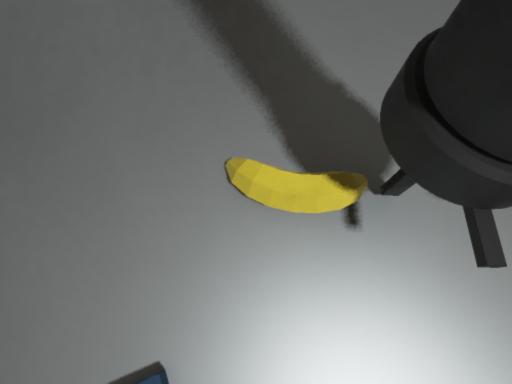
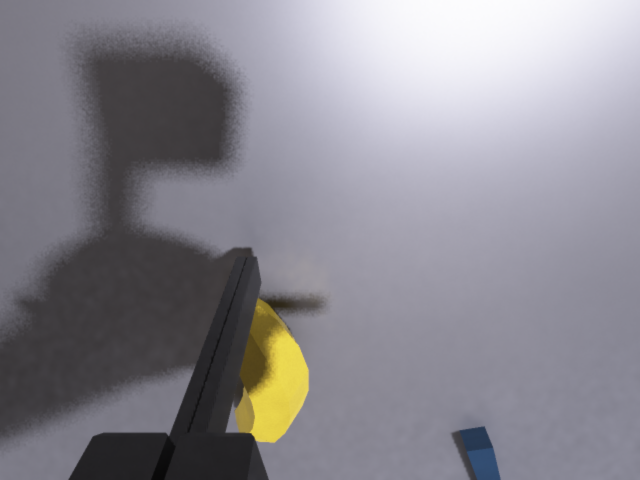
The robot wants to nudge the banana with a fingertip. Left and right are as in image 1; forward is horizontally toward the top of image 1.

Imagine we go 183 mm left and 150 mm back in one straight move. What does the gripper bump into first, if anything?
The bar
